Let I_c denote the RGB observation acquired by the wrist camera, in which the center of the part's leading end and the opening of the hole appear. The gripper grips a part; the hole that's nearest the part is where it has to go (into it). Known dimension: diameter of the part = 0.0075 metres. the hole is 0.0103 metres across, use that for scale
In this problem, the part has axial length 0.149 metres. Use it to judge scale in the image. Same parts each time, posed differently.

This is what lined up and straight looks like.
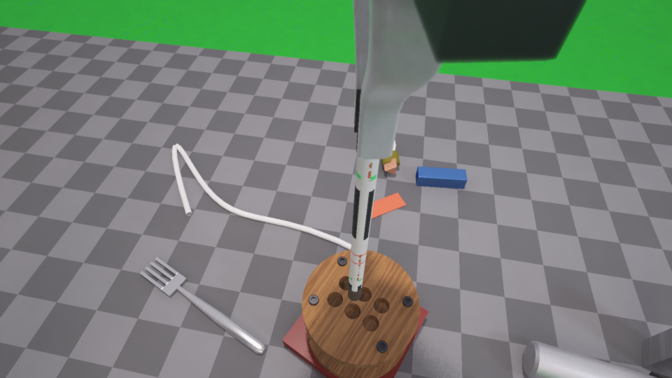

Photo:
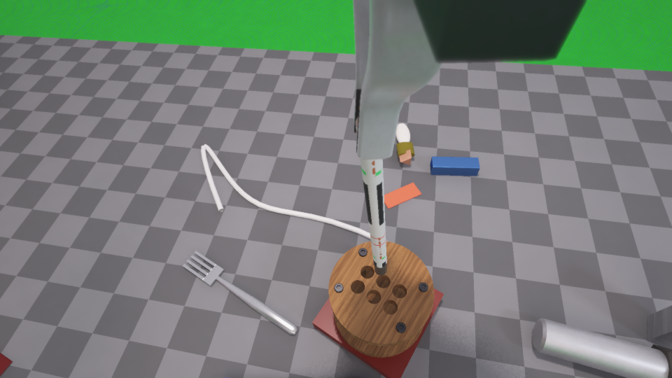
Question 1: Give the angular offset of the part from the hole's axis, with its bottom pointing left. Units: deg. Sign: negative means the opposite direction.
-3
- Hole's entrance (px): (373, 296)
